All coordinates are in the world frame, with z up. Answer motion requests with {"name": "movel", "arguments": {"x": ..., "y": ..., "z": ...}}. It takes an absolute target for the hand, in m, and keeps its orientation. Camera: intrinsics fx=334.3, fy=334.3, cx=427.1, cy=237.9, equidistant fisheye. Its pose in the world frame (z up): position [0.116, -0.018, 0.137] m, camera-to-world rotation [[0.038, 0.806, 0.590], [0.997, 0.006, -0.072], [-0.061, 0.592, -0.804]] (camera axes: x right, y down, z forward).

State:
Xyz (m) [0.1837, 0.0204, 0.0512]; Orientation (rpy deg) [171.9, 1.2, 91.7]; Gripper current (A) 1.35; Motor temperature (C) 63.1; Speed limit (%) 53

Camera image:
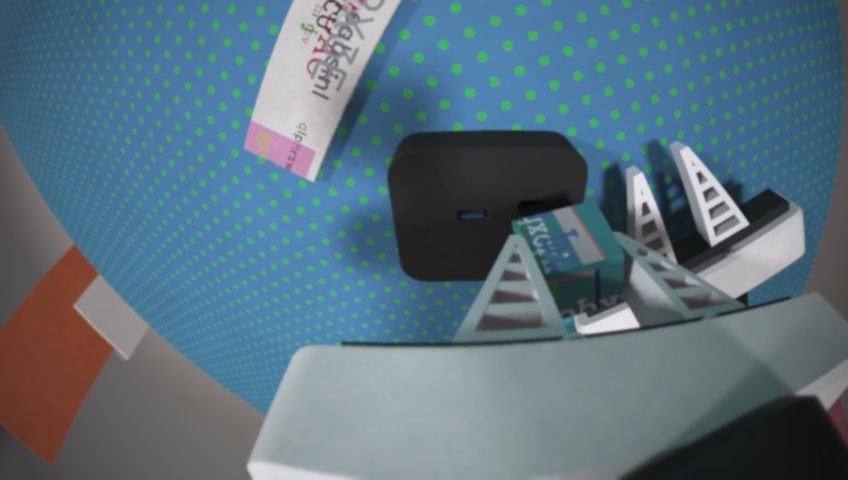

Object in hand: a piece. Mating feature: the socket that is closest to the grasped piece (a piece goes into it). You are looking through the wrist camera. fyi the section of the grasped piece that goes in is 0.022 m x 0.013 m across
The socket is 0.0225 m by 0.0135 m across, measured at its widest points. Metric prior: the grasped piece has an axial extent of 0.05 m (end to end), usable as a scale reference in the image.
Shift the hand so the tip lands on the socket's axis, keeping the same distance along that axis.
{"name": "movel", "arguments": {"x": 0.1837, "y": 0.0204, "z": 0.0512}}
